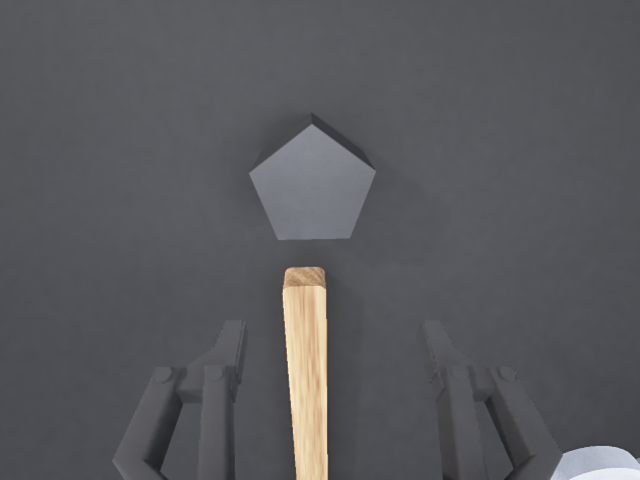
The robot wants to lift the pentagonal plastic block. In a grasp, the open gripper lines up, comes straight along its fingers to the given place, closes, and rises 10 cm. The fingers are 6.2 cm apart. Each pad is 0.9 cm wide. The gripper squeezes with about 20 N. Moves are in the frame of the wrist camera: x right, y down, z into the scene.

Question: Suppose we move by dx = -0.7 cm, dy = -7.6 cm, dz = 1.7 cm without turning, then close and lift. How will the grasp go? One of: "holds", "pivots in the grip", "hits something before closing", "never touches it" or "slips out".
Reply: slips out

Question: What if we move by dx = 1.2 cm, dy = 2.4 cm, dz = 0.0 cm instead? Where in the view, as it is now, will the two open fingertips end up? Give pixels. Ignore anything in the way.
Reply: (280, 395) and (451, 394)

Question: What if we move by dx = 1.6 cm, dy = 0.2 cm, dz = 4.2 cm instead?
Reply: (298, 310) and (425, 311)

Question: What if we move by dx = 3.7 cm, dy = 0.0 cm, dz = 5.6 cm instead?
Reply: (341, 300) and (458, 301)

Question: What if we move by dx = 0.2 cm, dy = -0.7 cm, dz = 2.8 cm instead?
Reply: (264, 295) and (403, 296)

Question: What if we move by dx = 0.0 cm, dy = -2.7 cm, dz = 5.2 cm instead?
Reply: (269, 249) and (390, 250)

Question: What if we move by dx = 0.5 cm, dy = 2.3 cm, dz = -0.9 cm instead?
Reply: (257, 403) and (441, 402)
